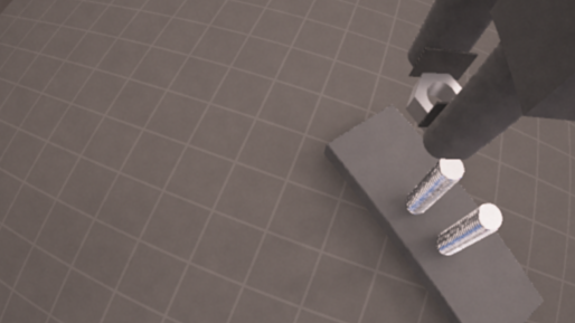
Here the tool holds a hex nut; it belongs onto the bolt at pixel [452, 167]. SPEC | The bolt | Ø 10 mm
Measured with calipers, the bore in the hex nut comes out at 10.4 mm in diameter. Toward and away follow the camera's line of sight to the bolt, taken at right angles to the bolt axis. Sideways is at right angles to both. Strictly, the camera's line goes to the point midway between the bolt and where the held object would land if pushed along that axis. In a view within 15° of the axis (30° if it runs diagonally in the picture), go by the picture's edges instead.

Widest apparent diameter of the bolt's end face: 28 px
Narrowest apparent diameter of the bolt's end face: 22 px
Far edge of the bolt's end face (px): (458,158)
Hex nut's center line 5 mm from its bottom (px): (438,102)
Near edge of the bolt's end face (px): (445,176)
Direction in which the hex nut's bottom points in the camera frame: [0.00, 0.30, 0.95]
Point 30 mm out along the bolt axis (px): (493,122)
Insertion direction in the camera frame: [0.01, 0.39, 0.92]
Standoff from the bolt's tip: 15.3 mm
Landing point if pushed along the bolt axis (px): (416,133)
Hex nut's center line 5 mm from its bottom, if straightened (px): (437,100)

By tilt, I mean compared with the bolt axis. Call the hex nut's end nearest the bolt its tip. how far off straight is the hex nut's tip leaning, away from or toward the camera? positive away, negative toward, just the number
+3°

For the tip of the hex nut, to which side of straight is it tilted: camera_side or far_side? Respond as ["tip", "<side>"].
["tip", "far_side"]

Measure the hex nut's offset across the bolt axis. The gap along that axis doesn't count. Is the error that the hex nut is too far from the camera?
Yes

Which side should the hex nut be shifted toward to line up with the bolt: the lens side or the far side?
the lens side

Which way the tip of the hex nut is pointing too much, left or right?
It points too much to the left.

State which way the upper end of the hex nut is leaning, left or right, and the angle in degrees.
Right, 4 degrees
